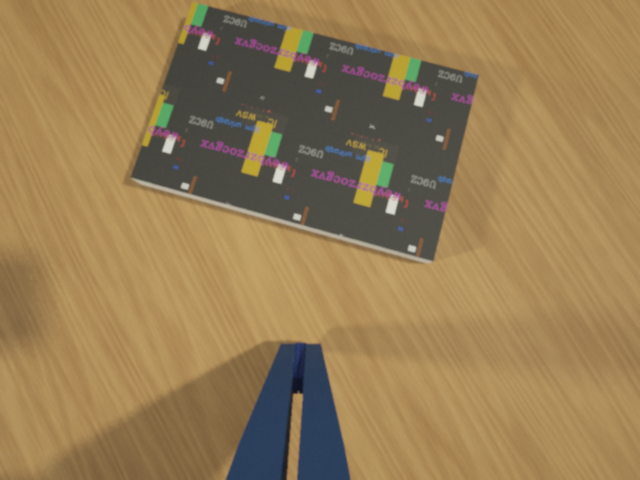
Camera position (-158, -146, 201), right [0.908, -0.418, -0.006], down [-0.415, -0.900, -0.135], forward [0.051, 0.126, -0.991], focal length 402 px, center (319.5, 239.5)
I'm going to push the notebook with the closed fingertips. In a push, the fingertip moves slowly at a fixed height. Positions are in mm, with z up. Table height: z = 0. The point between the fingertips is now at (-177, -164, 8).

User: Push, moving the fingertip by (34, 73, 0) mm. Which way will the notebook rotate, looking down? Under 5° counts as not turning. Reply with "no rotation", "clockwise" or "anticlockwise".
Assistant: no rotation

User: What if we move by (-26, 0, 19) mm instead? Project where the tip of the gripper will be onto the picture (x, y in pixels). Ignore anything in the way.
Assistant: (241, 381)
